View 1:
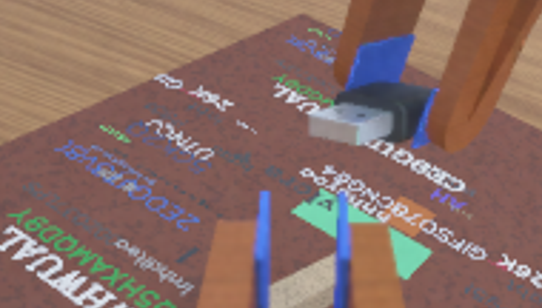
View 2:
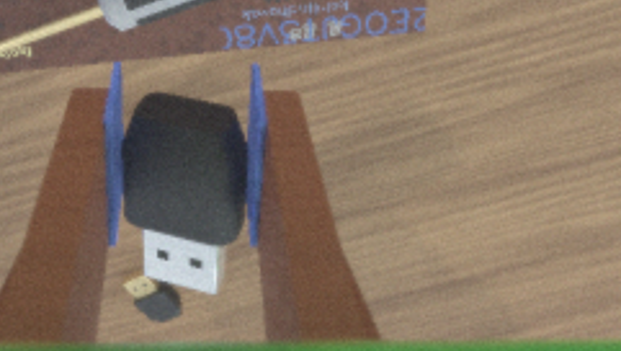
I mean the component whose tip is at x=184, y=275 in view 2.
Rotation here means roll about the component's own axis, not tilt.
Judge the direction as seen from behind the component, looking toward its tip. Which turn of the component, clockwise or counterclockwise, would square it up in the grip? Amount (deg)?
counterclockwise, 19 degrees
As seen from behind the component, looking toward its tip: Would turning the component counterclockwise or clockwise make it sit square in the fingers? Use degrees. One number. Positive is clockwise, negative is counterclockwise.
-19
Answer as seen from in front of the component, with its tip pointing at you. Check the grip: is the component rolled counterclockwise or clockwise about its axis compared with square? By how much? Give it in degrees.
counterclockwise, 19 degrees
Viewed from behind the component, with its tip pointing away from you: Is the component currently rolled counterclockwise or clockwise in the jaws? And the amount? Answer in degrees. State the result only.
clockwise, 19 degrees
